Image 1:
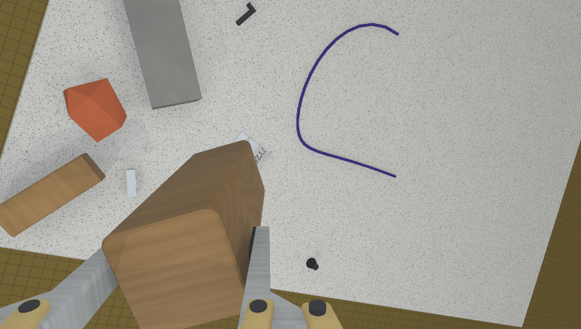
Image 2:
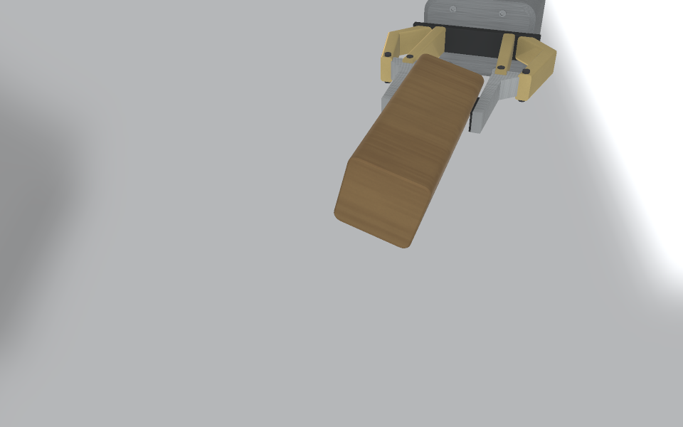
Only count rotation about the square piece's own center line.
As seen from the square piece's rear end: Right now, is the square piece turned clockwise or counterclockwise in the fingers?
counterclockwise

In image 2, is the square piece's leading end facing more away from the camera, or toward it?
toward

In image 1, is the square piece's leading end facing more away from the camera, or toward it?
away
